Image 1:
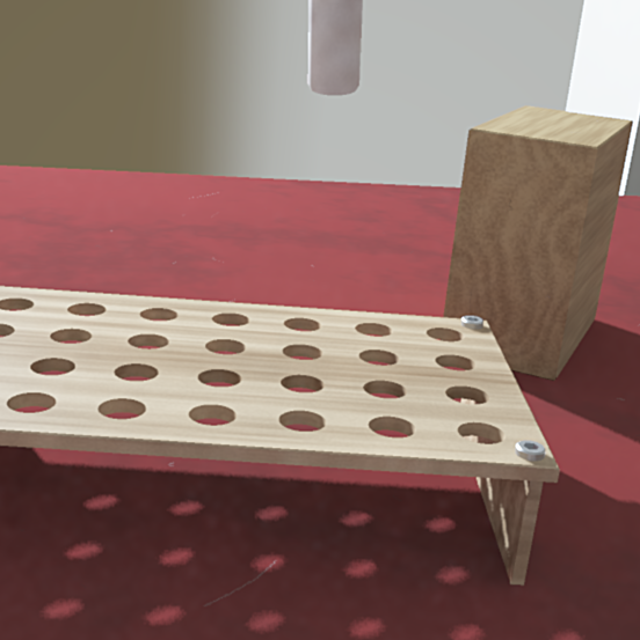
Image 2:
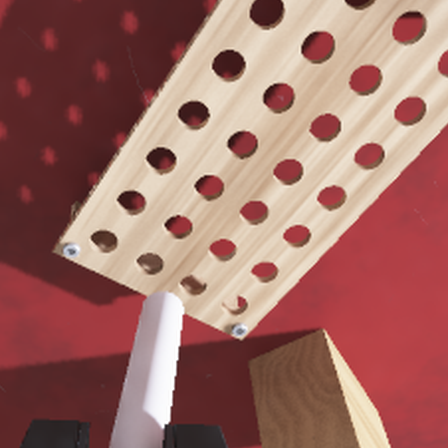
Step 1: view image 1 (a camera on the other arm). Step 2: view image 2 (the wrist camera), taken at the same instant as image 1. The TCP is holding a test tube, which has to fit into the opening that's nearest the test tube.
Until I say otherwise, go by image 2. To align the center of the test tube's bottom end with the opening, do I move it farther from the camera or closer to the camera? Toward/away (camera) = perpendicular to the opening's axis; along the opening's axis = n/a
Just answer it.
closer

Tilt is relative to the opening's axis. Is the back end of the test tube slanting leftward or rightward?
It slants leftward.

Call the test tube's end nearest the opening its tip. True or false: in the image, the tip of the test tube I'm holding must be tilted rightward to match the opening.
False

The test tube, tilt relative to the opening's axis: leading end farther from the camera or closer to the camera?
farther

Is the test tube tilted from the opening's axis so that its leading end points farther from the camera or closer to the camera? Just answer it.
farther
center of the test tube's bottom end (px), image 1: (333, 88)
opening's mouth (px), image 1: (302, 420)
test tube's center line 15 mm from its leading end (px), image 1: (335, 13)
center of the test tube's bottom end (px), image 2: (163, 306)
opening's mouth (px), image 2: (161, 161)
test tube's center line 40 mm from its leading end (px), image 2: (142, 419)
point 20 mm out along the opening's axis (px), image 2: (161, 190)
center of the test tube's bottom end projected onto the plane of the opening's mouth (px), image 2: (161, 163)
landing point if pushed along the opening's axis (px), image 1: (305, 419)
